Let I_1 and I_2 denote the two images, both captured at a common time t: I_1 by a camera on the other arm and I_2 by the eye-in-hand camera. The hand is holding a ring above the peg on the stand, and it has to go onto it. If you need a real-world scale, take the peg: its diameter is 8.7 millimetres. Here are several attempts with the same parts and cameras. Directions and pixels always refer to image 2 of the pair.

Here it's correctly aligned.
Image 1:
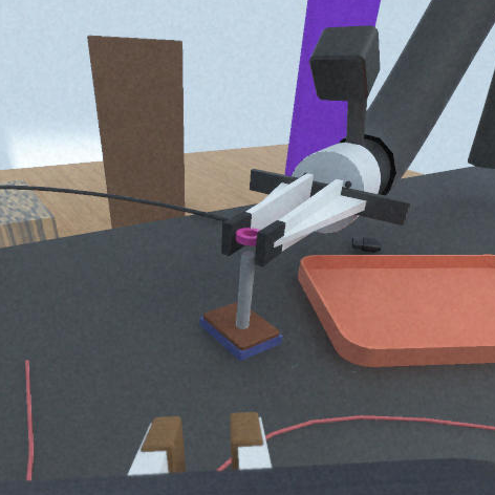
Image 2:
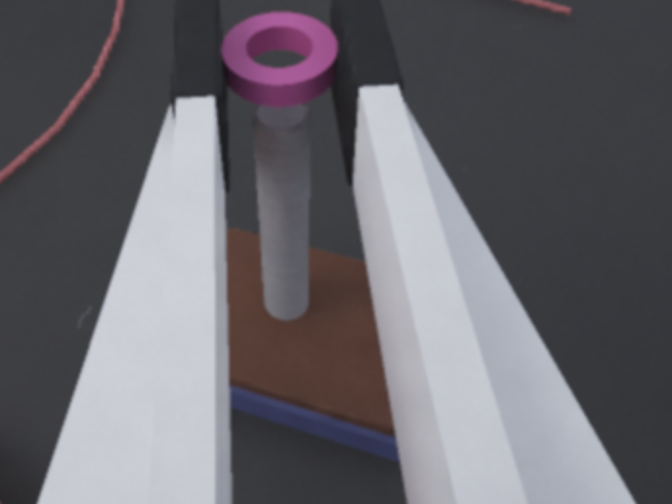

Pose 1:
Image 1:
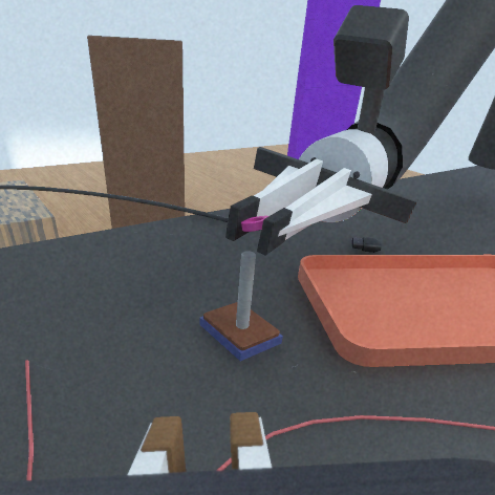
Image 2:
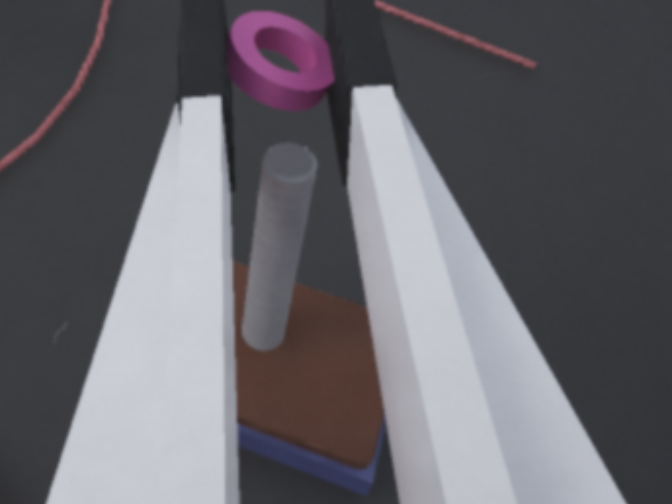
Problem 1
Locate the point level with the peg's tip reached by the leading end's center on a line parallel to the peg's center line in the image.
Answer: x=263, y=153
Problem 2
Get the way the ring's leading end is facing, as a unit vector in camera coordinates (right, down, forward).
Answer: [-0.35, 0.68, 0.64]
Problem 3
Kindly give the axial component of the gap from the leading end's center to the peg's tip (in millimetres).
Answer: 17.3 mm
